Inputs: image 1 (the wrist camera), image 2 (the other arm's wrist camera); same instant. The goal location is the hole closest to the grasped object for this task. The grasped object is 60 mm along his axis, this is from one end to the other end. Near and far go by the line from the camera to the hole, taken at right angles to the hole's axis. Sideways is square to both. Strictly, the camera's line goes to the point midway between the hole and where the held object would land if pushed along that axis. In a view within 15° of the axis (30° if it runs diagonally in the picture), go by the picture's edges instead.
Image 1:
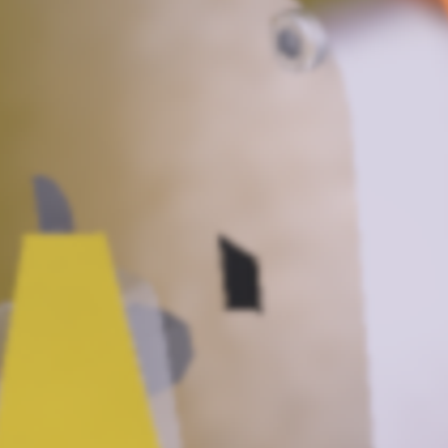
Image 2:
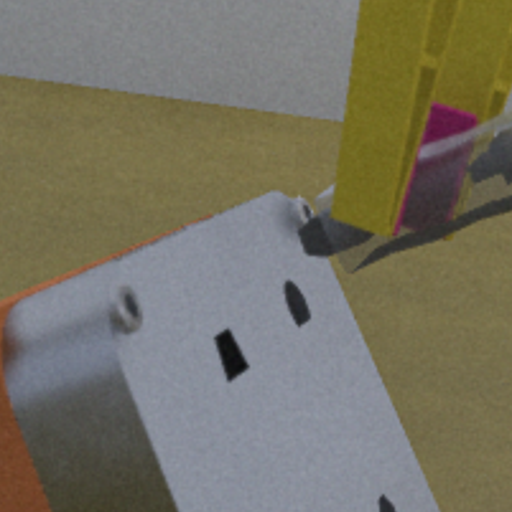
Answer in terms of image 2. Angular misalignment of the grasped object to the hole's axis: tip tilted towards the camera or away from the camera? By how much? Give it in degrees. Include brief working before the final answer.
If it were straight, the grasped object would be seen about 71° from end-on
It's seen about 71° from end-on
Its back end leans 71 - 71 = 0°
Final answer: 0 degrees

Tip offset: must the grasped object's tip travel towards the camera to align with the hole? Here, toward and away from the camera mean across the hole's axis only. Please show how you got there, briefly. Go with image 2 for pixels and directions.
Image 2: tip at (305, 240), hole at (230, 353)
Image 1: tip at (181, 336), hole at (240, 278)
Let g be the gap along the axis, d the offset away from image 2's camera, and s the offset downward in image 2
s ≈ -10.1 mm
In image 2 it looks 14.8 mm out along the axis: 0.93 g + 0.38 d + 0.01 s = 14.8
In image 1 it looks 2.5 mm across the axis (down is positive): 0.81 d - 0.59 s = 2.5
Solving: g = 17.8 mm, d = -4.3 mm
Final answer: no

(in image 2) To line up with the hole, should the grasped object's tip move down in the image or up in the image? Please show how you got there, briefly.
Tip at (305, 240), hole at (230, 353)
Gap along the axis ≈ 17.8 mm
Pushed straight in, it lands at (190, 285)
Its miss has a component of 78.1 px up in the image
Scale that way ≈ 7.71 px/mm
Offset = 78.1 / 7.71 = 10.1 mm
Final answer: down
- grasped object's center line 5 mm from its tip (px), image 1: (142, 356)
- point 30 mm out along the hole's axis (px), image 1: (19, 386)
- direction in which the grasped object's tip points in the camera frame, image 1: [0.79, -0.32, 0.51]
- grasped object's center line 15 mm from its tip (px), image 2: (407, 200)
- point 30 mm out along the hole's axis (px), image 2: (429, 279)
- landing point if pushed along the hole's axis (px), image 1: (310, 271)

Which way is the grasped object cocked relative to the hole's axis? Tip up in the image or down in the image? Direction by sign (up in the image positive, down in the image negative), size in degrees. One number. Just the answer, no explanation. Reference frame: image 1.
0
